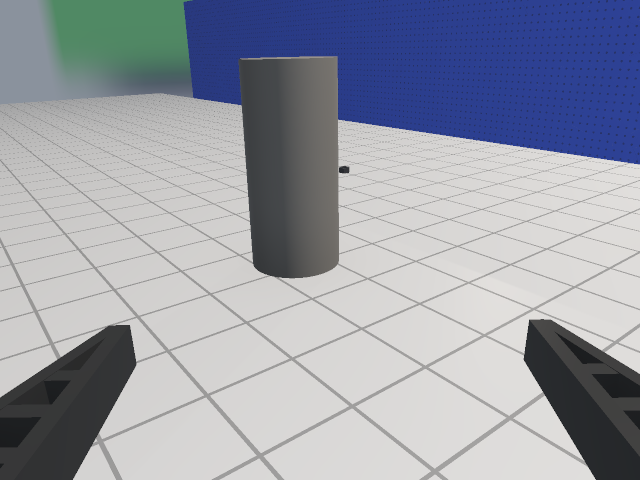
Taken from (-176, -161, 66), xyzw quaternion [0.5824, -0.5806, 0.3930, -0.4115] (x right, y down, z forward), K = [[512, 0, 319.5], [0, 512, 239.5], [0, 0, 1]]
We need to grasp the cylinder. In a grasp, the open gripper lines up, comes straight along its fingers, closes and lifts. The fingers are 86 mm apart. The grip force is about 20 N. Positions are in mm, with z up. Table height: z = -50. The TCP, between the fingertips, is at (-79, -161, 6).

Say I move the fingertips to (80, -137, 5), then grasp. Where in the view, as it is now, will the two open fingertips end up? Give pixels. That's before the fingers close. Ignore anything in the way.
(199, 178) and (368, 175)

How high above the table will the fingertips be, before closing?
55 mm

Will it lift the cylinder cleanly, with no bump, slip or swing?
No
